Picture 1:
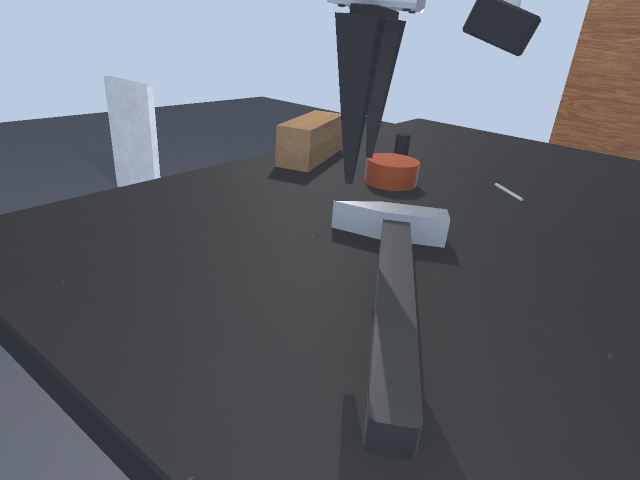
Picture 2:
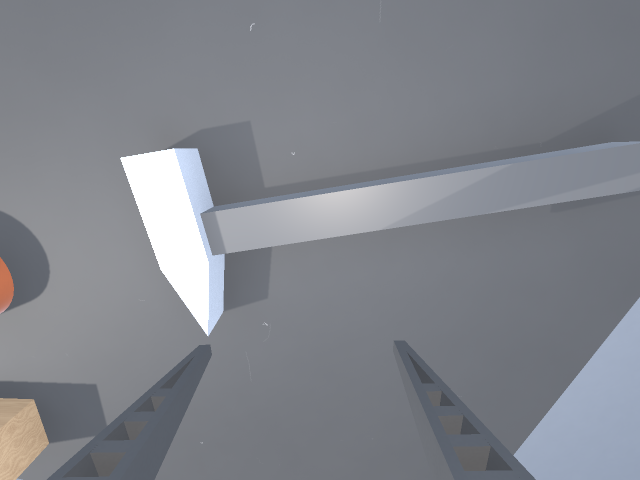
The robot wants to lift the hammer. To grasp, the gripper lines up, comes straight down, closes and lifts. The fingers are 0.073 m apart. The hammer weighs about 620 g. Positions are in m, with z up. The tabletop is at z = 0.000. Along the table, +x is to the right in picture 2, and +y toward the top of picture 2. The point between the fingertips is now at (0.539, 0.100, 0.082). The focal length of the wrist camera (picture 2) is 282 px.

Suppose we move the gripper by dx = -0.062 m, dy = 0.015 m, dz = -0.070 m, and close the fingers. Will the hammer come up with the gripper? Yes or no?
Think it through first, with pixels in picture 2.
Open fingertips: (151, 253) and (268, 250)
Their height above the table: 0.013 m
Way in: clear.
The fingers overlap it by 0.016 m from their tips.
Width at the pads: 0.039 m
Once gripped, the pads press on it about 5° from head-on.
Weight: about 620 g
Center of mass: (215, 225), 0.019 m horizontally from the middle of where it's gripped
The pads can hold that.
Answer: Yes
